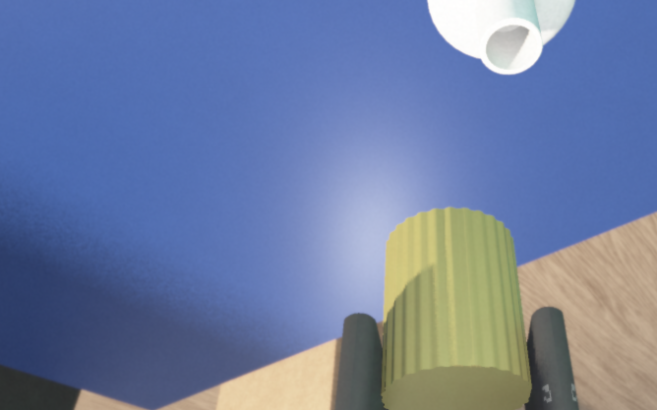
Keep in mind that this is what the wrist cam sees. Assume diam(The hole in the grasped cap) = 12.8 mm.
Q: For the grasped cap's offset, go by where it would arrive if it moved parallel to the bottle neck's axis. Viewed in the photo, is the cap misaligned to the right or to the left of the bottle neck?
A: Left
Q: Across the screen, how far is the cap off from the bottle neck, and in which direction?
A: 13.1 mm to the left
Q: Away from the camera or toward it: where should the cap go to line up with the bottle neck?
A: Toward it
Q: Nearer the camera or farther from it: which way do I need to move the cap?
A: Nearer the camera.
